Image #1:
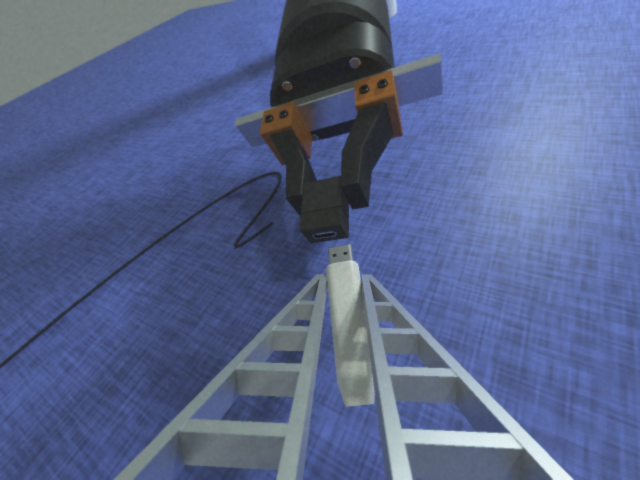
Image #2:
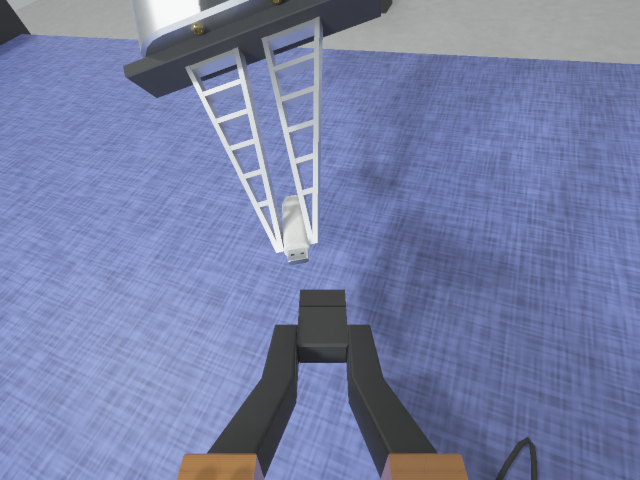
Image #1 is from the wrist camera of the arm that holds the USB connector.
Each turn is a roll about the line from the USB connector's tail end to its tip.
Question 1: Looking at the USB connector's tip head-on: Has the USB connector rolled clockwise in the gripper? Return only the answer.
yes

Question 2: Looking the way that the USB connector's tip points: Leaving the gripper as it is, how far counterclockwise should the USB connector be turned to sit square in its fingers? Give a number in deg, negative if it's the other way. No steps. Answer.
-11

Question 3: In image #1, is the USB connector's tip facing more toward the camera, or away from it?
away

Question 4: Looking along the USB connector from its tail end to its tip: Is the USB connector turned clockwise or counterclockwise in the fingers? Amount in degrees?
11° counterclockwise
